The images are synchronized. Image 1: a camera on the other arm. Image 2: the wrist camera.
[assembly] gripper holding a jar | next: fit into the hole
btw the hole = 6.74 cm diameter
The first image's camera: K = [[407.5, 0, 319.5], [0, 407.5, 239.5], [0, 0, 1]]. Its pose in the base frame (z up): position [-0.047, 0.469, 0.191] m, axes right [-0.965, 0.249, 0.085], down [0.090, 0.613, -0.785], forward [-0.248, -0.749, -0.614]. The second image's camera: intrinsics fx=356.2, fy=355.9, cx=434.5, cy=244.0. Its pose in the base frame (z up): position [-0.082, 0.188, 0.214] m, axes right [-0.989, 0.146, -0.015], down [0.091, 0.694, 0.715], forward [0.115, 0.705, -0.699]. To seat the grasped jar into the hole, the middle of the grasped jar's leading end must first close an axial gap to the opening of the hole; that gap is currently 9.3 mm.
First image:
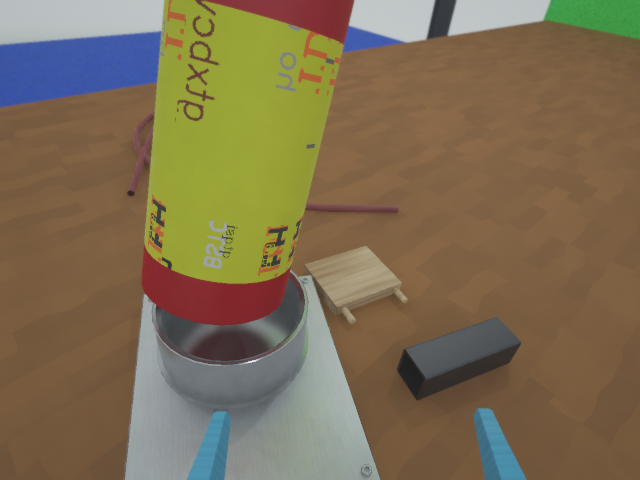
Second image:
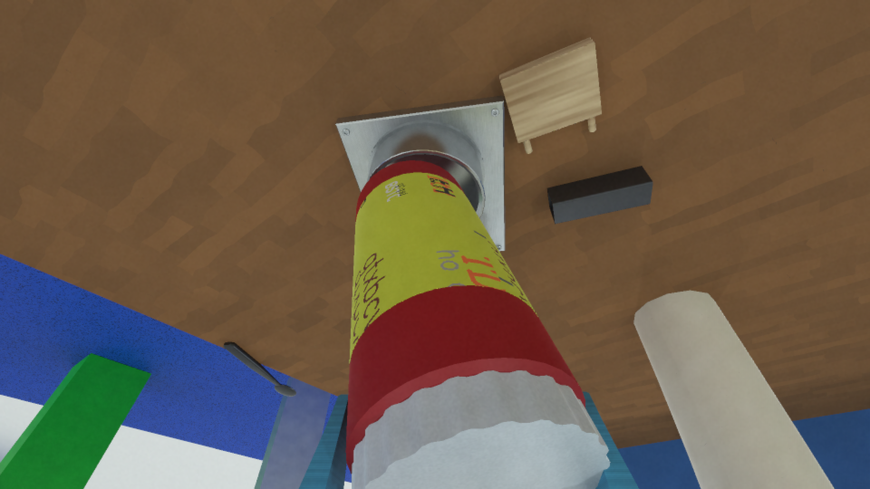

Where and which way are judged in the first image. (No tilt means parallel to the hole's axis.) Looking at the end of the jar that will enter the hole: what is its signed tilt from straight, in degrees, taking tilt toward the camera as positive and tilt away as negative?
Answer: 13°
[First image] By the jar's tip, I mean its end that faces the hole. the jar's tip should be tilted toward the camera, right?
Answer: no
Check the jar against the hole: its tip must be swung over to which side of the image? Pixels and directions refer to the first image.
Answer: Right
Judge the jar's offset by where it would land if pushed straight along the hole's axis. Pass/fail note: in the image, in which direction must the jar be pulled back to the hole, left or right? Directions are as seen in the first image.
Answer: Right
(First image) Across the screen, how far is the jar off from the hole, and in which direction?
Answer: 7.4 mm to the left
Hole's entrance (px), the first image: (232, 300)
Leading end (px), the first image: (215, 285)
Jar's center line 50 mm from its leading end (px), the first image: (231, 186)
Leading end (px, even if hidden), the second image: (411, 212)
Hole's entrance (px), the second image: (424, 203)
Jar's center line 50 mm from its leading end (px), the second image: (423, 257)
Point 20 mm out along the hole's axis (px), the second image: (423, 225)
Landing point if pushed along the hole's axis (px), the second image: (412, 202)
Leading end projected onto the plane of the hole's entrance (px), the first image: (217, 299)
